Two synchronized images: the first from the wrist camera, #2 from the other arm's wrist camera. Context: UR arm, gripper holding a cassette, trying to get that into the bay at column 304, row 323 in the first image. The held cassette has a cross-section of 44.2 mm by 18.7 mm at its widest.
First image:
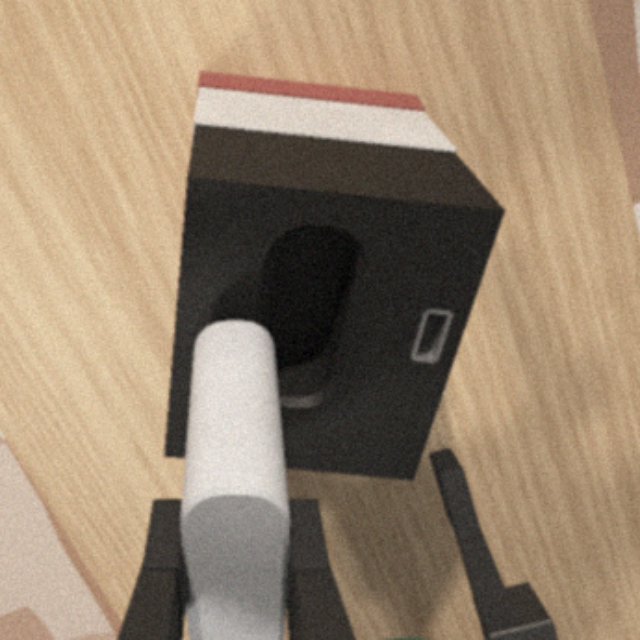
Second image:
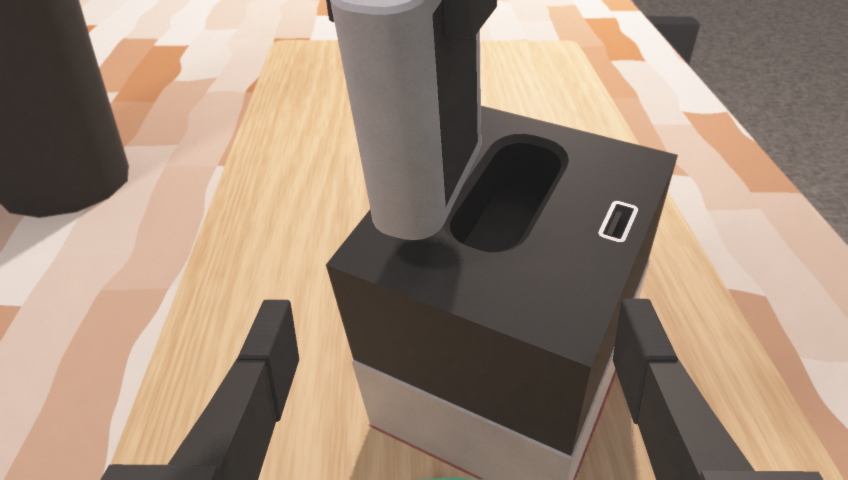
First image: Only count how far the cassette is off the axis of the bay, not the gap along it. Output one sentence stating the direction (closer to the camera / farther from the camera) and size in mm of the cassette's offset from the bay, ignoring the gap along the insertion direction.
The cassette is 13.1 mm farther from the camera.
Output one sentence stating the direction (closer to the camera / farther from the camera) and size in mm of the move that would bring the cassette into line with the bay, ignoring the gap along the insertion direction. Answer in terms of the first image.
Move it 13.1 mm closer to the camera.
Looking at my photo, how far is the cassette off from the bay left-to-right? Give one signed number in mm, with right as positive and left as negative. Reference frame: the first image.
-18.6 mm
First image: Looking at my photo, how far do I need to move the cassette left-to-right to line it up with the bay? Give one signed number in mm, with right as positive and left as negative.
+18.6 mm
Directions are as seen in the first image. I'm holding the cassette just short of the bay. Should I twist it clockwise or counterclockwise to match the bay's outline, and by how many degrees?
Clockwise, 7 degrees.
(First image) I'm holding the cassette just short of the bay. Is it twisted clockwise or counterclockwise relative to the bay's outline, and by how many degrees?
Counterclockwise, 7 degrees.
